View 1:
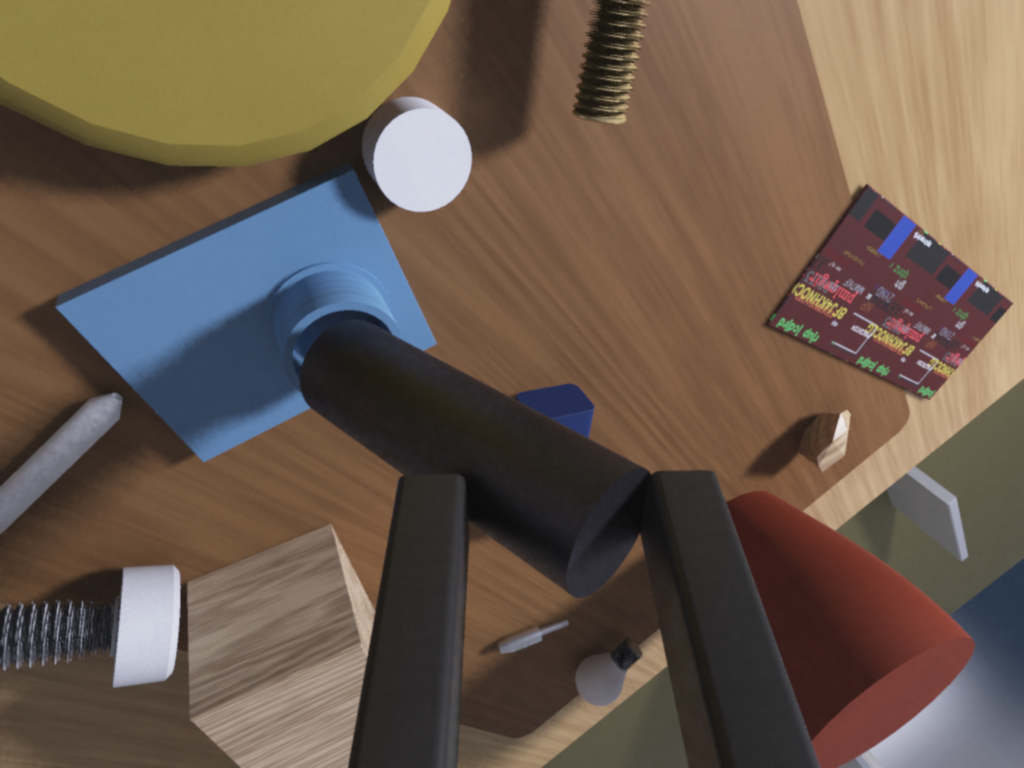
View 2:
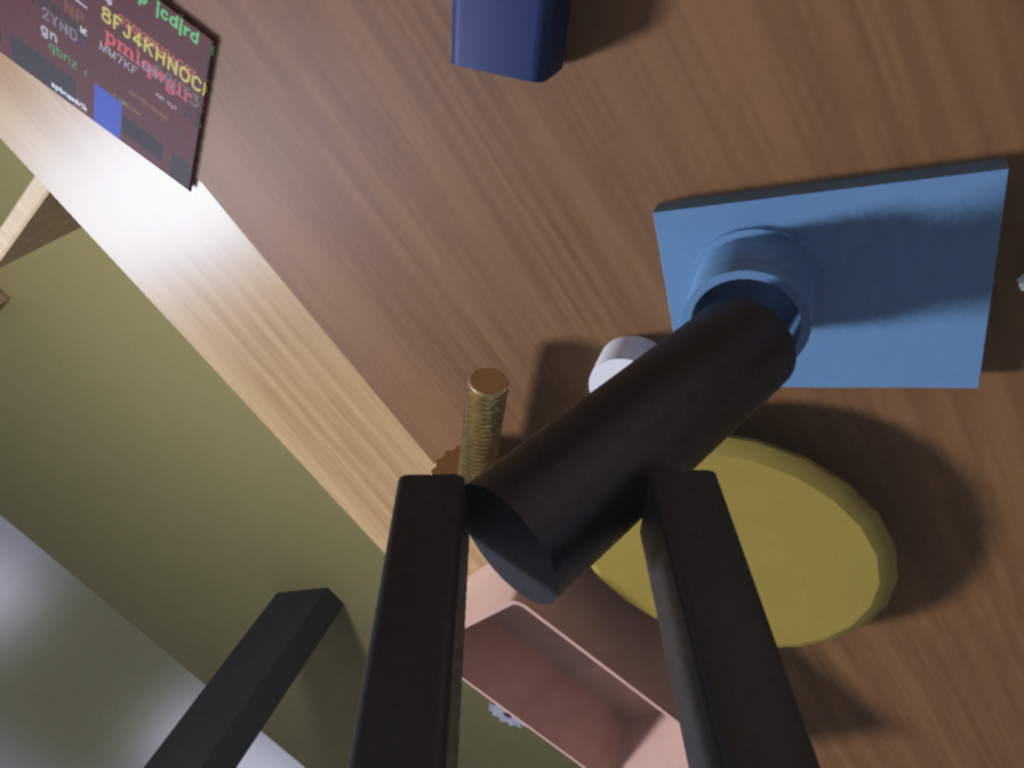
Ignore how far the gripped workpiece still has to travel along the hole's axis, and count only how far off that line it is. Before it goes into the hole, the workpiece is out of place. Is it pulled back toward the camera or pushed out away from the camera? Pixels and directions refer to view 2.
Pushed out
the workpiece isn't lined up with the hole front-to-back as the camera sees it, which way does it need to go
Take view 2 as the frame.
forward, toward the camera
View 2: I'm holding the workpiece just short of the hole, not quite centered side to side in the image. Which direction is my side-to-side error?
Rightward.
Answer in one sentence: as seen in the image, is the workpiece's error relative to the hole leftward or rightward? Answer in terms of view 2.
Its error is rightward.
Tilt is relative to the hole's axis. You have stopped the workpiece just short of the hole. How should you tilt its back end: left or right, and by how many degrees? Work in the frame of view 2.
Right, 24°
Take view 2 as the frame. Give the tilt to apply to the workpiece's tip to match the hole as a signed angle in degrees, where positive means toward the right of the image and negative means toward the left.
-24°
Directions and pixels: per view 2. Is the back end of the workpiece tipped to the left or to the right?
left
